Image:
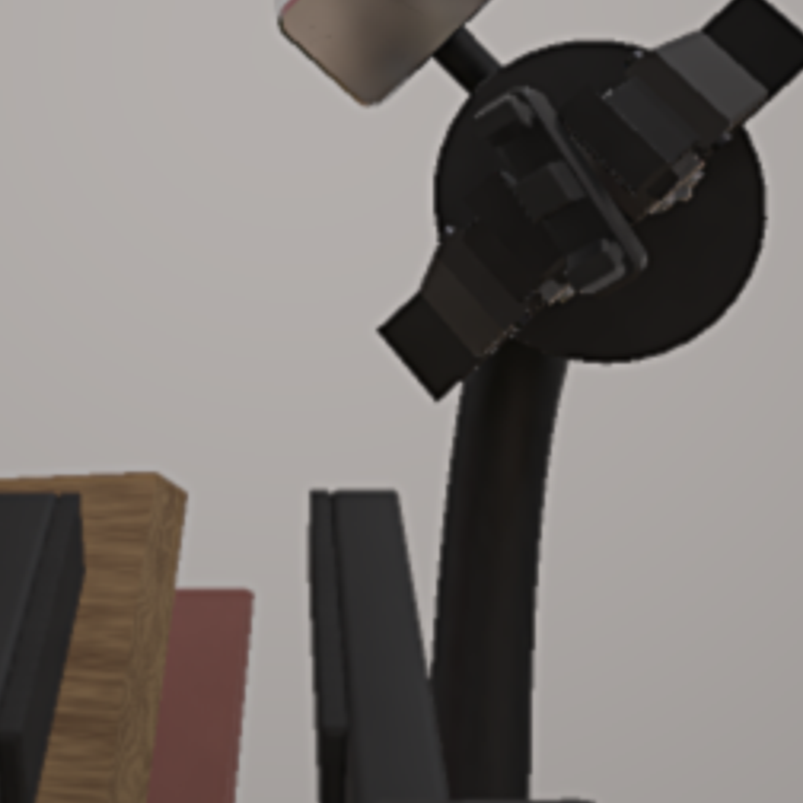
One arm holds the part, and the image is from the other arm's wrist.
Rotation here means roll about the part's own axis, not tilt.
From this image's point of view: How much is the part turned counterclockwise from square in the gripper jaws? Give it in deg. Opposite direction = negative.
-11.9

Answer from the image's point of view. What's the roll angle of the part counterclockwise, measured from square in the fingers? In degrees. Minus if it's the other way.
-11.9

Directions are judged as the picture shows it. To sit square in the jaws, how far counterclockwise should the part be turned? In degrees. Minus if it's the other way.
11.9

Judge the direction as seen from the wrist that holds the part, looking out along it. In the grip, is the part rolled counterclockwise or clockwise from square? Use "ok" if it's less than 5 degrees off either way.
Counterclockwise
